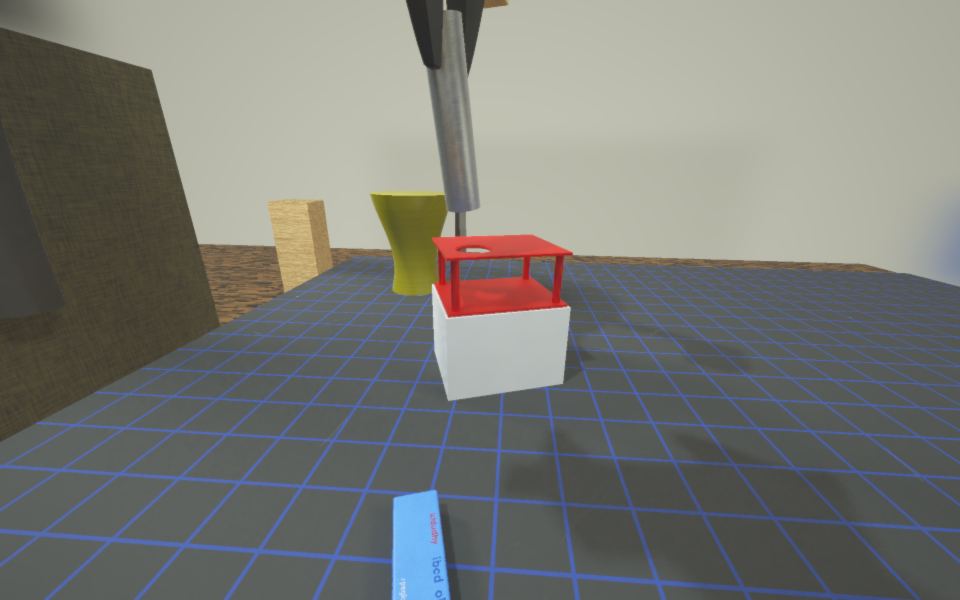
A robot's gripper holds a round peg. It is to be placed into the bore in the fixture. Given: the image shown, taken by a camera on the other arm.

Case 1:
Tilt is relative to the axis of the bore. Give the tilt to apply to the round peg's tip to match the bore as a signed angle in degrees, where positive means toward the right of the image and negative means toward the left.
-6°
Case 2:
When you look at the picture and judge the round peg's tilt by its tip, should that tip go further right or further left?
The tip should go further left.
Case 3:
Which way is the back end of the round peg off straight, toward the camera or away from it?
Toward the camera, by 8°.
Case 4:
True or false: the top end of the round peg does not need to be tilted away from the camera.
False
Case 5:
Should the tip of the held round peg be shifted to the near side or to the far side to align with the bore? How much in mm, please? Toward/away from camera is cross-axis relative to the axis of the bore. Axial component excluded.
Can't tell exactly from this view: somewhere between 5 mm to the near side and 8 mm to the far side. A closer look or another angle would help.
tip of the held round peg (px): (463, 207)
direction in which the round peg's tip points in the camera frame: [0.09, 0.87, 0.48]
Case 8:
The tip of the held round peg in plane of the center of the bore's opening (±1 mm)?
no
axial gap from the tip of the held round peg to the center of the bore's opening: 24 mm
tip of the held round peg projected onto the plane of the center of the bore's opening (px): (464, 247)
